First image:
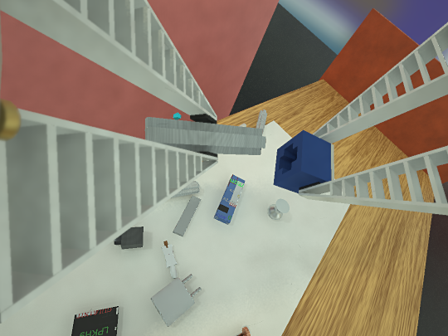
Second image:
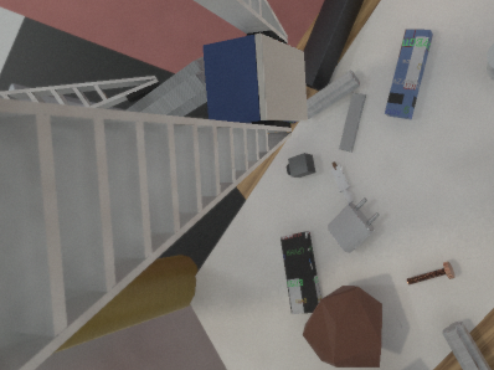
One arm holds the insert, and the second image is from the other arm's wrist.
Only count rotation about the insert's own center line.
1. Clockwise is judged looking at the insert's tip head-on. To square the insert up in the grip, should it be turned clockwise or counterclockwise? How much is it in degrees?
clockwise, 11°
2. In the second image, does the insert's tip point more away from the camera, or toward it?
toward
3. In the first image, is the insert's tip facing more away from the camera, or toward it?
away
